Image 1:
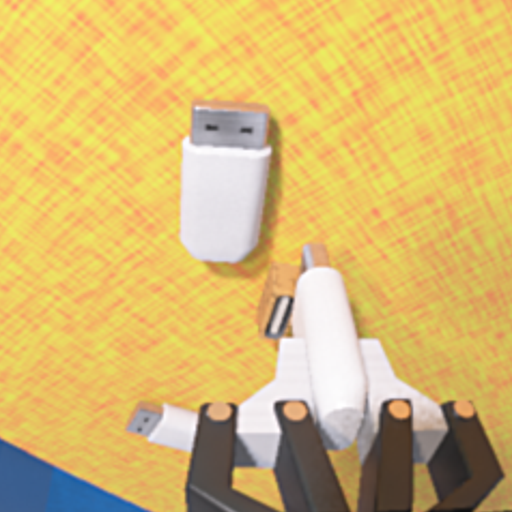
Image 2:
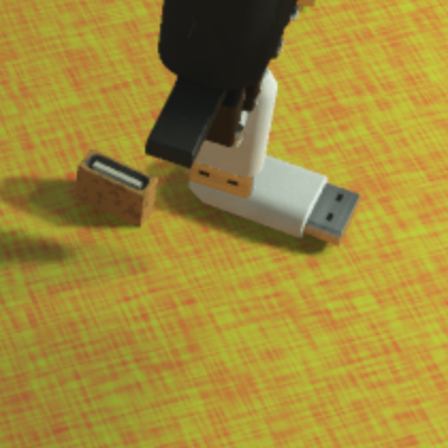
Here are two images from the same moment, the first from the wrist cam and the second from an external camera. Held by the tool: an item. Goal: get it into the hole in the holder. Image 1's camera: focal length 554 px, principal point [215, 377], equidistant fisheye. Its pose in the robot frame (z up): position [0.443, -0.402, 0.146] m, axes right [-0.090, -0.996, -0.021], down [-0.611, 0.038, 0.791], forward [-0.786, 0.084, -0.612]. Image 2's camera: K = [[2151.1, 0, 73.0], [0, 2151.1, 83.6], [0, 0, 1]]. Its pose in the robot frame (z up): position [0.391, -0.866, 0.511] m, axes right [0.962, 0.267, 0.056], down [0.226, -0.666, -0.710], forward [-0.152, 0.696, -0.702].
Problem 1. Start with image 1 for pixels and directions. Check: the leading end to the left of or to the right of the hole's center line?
right

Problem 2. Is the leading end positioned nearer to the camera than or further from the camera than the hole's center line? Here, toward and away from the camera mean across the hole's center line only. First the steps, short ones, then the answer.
Image 1: leading end at [310, 272], hole at [279, 318]
Image 2: leading end at [220, 182], hole at [117, 172]
Let g be the gap along the axis, d the offset away from image 1's camera, and s the offset to the right in image 1
s ≈ 10.9 mm
In image 1 it looks -12.1 mm out along the axis: 0.72 g + 0.69 d - 0.03 s = -12.1
In image 2 it looks 31.4 mm across the axis (right is positive): -1.0 d - 0.09 s = 31.4
Solving: g = 14.7 mm, d = -32.4 mm
So: nearer

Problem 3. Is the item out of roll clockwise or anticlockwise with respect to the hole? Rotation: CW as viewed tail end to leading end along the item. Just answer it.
anticlockwise
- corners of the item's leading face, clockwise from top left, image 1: [303, 242], [327, 242], [317, 299], [295, 299]
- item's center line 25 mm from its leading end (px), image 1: [323, 338]
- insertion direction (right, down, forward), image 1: [0.02, -0.79, 0.61]
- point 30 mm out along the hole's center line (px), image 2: [124, 105]
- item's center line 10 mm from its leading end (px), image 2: [223, 160]
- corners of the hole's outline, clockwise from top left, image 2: [93, 151], [152, 178], [142, 192], [83, 165]
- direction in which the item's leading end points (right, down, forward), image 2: [-0.05, 0.69, 0.72]
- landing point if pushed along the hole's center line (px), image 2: [215, 214]
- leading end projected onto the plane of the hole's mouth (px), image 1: [305, 239]

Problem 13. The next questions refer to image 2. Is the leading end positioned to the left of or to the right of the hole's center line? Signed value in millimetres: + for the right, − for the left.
31.8
